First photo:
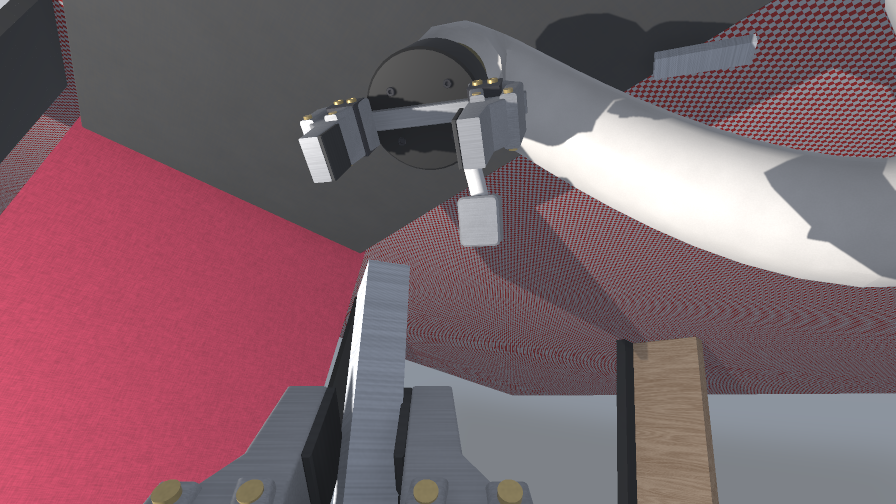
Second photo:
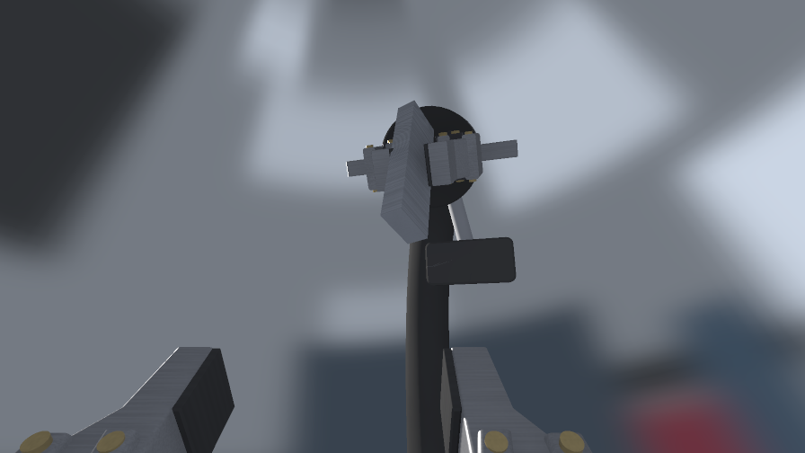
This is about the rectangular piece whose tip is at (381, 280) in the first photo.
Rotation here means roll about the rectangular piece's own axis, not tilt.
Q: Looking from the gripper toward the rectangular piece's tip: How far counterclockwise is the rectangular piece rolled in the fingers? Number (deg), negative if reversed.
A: -18
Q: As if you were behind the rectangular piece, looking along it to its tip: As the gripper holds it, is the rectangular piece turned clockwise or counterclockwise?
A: Clockwise
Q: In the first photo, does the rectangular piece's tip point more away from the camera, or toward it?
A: Away
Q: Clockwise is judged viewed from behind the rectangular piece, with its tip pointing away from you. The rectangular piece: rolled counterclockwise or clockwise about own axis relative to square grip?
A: Clockwise
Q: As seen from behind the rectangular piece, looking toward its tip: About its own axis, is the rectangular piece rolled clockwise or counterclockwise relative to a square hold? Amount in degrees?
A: Clockwise, 18°
